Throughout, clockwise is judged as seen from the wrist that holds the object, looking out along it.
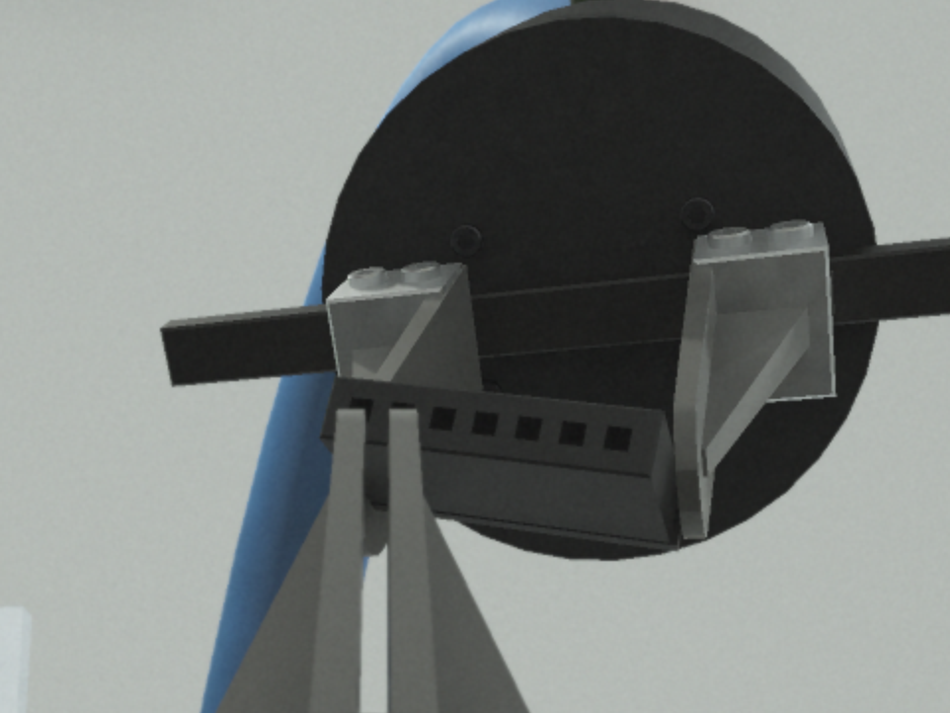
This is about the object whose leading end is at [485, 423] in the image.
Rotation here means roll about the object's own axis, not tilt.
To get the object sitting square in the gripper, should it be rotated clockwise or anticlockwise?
clockwise
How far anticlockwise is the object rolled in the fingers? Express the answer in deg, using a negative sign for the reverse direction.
12
